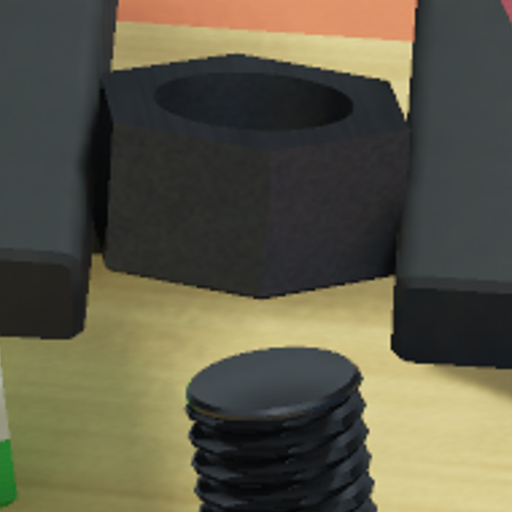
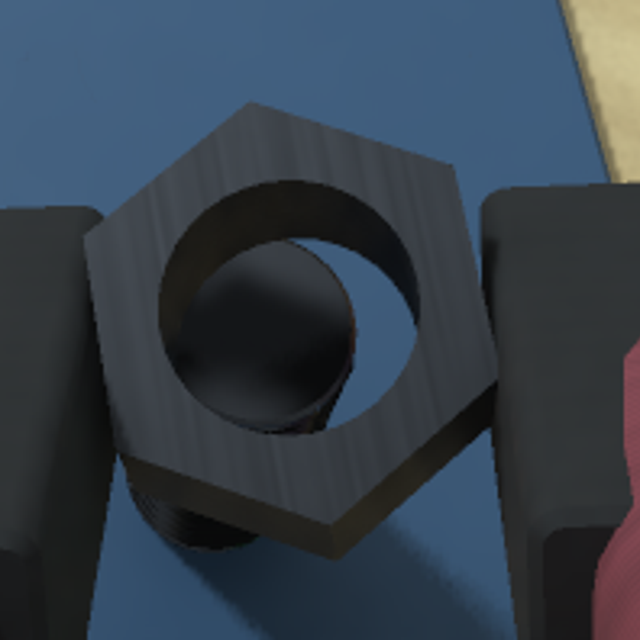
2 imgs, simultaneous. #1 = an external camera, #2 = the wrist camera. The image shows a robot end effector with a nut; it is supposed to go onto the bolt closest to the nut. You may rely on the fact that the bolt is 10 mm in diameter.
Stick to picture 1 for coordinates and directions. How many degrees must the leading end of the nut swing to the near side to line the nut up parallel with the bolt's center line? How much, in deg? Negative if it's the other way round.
-2

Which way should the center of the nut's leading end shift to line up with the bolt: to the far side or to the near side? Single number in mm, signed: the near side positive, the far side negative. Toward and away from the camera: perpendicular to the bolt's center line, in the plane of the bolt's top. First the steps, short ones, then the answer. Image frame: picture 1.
Picture 1: leading end at (244, 247), bolt at (272, 377)
Picture 2: leading end at (297, 356), bolt at (257, 326)
Let g be the gap along the axis, d the offset away from picture 1's camera, and s the offset to the right in picture 1
s ≈ -0.7 mm
In picture 1 it looks 7.3 mm out along the axis: 0.93 g + 0.37 d = 7.3
In picture 2 it looks -0.7 mm out along the axis: 0.33 g - 0.86 d - 0.39 s = -0.7
Solving: g = 6.4 mm, d = 3.6 mm
=> 3.6

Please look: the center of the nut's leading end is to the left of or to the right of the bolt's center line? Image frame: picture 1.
left
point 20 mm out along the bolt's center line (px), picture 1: (233, 35)
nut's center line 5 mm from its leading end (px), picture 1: (250, 161)
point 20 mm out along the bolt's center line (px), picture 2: (309, 172)
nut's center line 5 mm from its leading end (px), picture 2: (292, 327)
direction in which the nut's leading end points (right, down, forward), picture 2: [0.04, 0.43, 0.90]
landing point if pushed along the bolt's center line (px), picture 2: (281, 398)
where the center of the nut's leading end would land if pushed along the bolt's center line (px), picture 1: (256, 355)
